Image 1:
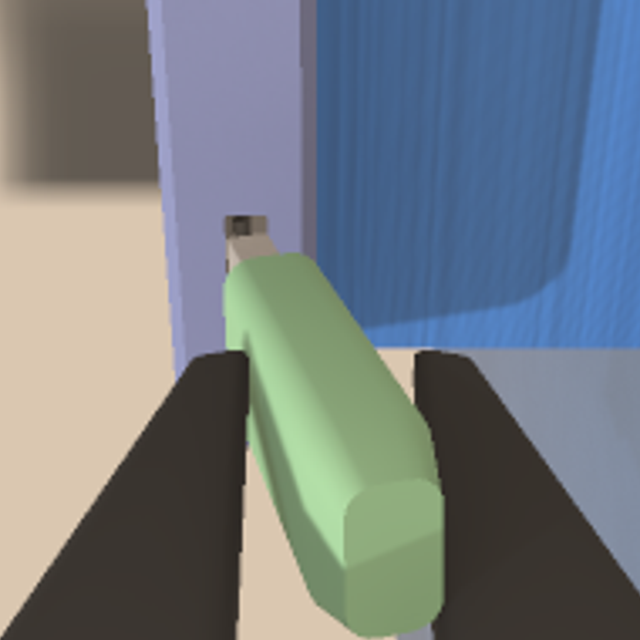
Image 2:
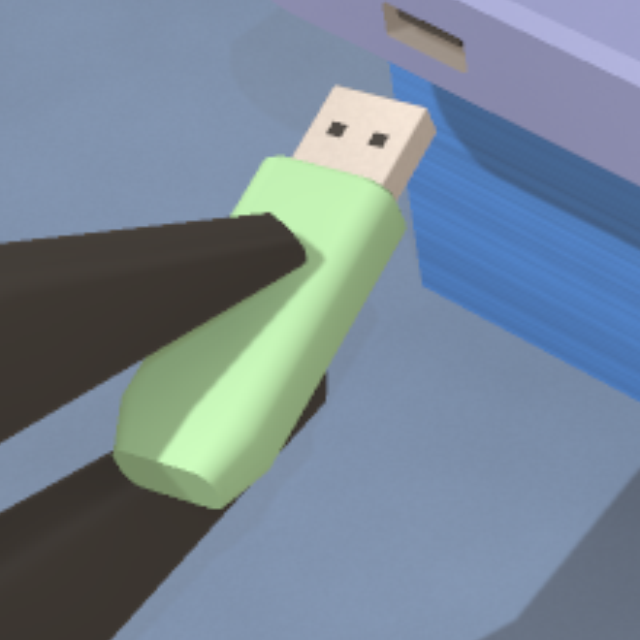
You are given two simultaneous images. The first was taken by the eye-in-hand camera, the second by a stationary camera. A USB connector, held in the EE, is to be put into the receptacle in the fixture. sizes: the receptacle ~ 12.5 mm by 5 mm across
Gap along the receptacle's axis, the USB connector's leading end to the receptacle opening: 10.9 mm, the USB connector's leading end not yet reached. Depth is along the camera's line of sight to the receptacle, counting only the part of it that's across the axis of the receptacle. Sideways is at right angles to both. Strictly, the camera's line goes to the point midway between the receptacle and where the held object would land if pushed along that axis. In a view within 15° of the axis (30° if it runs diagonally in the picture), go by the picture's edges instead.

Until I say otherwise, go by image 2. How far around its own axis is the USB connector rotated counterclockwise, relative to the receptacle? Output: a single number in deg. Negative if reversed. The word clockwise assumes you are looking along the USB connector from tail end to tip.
0
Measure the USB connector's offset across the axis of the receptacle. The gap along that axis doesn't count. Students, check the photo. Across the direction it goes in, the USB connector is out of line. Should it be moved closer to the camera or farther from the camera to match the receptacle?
Farther
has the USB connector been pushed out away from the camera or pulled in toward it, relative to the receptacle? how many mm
pulled in toward the camera, 2.2 mm
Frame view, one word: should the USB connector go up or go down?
up
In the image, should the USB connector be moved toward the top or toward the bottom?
Top
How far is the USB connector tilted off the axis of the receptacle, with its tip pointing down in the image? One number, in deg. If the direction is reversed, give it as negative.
-20
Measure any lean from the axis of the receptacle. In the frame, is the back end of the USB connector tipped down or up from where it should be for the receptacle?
down
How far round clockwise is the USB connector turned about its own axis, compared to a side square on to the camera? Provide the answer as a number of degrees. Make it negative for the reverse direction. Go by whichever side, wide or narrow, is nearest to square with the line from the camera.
-32
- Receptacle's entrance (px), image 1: (247, 259)
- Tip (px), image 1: (249, 286)
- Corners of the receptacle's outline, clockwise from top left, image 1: (224, 215), (267, 215), (269, 301), (227, 301)
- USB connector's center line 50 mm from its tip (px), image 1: (392, 555)
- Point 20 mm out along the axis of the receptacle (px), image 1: (237, 370)
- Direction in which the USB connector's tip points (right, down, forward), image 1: [-0.25, -0.27, 0.93]
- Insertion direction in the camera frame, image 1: [0.00, -0.50, 0.87]
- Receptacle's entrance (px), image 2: (424, 37)
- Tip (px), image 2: (386, 107)
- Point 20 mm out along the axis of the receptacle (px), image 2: (301, 130)
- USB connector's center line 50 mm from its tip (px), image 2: (170, 475)
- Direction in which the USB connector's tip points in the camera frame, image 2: [0.40, -0.77, 0.50]
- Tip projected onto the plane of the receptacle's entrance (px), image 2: (452, 57)
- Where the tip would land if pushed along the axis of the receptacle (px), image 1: (253, 230)
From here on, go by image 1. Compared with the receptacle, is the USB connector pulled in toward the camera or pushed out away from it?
Pulled in
